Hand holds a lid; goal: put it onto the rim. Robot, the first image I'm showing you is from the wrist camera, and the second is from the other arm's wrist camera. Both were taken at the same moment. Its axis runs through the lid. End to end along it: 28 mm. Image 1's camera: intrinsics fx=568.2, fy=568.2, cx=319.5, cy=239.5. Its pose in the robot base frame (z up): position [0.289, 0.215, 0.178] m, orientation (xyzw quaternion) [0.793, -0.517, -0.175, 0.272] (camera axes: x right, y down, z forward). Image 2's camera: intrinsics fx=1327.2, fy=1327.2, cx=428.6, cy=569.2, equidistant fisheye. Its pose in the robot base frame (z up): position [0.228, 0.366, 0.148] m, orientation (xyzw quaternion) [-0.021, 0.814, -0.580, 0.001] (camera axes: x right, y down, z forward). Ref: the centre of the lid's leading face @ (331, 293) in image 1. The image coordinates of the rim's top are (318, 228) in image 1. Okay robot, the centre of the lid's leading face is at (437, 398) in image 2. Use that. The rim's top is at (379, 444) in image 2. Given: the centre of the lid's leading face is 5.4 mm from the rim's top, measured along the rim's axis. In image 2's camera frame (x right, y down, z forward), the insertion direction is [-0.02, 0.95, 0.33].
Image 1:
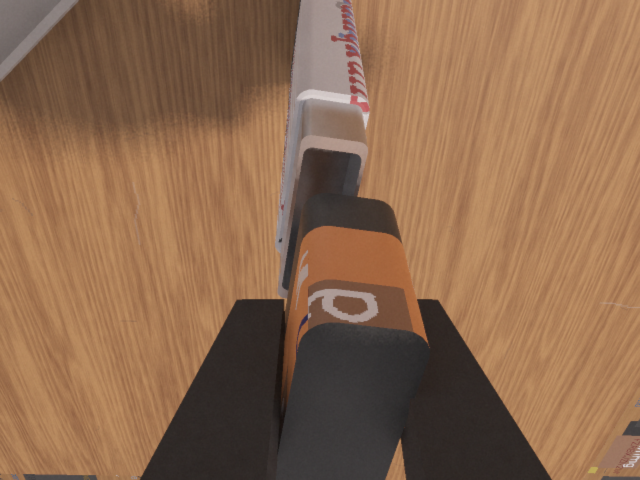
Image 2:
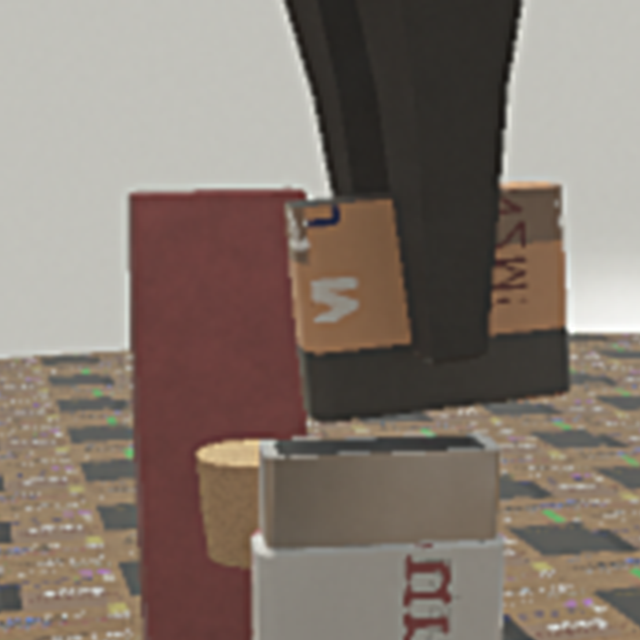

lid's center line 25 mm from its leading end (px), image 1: (338, 419)
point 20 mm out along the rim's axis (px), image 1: (318, 320)
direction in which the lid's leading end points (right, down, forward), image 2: [0.07, 0.94, 0.35]
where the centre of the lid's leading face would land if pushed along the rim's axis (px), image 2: (436, 436)
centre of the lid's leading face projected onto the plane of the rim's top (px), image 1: (331, 271)
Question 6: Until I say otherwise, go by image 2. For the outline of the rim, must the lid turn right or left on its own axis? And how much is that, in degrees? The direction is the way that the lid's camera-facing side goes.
right, 0.1°
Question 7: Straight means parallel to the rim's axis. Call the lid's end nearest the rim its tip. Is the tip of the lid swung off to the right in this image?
Yes.
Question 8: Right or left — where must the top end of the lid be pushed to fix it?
It must be pushed to the right.
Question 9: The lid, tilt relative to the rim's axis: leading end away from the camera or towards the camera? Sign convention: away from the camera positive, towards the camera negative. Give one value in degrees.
1.3
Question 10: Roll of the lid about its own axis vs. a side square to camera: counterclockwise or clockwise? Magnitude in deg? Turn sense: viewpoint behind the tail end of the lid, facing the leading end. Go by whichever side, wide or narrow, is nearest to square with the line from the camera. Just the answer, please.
counterclockwise, 12.1°
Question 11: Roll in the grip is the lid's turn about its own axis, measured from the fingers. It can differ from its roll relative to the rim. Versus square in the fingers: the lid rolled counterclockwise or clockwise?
clockwise
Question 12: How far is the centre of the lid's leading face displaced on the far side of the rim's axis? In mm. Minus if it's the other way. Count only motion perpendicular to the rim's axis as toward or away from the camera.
5.2
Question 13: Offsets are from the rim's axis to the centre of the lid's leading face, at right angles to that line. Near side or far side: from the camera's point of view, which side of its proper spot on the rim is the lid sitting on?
Far side
